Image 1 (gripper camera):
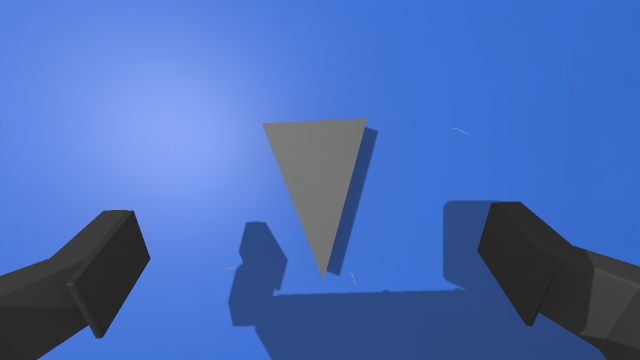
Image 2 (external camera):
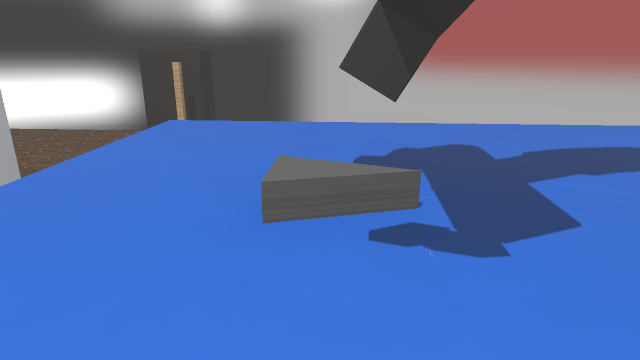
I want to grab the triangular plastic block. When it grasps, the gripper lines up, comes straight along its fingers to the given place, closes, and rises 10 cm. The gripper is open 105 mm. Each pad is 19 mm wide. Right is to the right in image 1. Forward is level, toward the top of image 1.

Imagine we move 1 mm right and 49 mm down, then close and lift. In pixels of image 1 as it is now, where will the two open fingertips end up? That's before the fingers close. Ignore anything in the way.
(202, 217) and (430, 212)

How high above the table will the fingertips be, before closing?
12 mm

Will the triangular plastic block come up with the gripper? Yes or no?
Yes

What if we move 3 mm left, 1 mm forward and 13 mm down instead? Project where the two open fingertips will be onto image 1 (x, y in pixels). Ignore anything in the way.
(155, 226) and (455, 219)

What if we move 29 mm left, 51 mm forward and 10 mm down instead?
(72, 77) and (383, 72)

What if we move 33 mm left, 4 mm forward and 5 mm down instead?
(47, 220) and (374, 213)

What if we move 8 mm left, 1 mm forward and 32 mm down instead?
(165, 219) and (424, 213)

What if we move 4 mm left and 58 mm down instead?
(197, 216) and (413, 211)

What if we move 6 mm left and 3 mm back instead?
(123, 246) and (464, 238)

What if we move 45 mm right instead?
(289, 233) and (623, 225)
